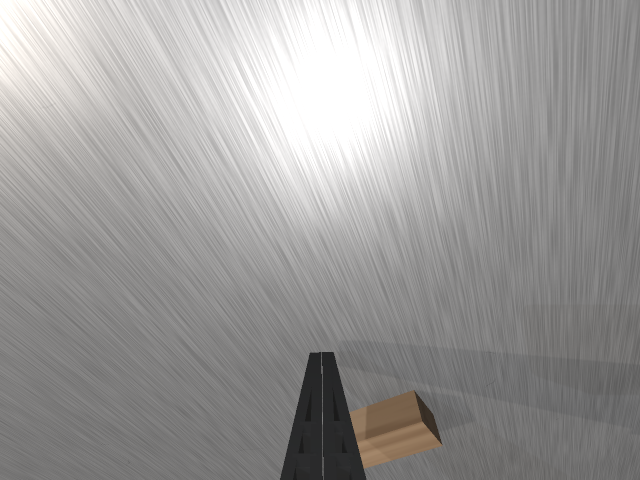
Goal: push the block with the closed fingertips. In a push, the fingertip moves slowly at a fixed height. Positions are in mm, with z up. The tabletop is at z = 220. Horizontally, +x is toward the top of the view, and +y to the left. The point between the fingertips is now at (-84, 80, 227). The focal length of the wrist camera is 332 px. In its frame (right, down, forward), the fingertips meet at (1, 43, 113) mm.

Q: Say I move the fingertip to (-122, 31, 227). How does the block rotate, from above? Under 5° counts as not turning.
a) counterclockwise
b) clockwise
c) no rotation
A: b
